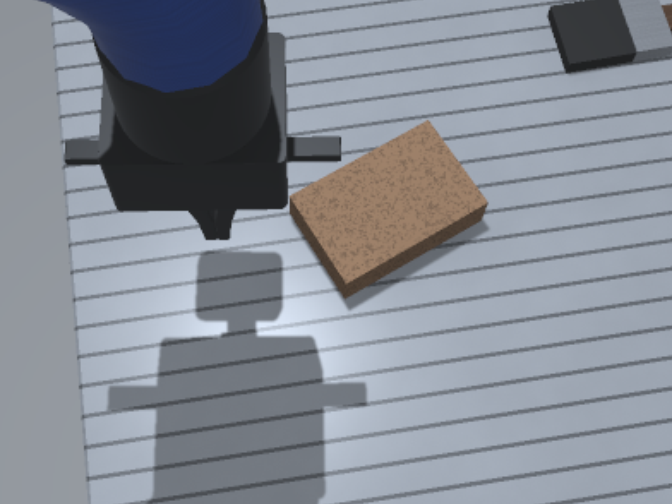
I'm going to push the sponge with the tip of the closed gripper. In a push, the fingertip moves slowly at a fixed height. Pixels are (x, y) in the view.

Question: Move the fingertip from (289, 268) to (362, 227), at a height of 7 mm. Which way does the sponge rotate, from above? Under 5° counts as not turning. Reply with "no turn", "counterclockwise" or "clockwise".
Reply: no turn
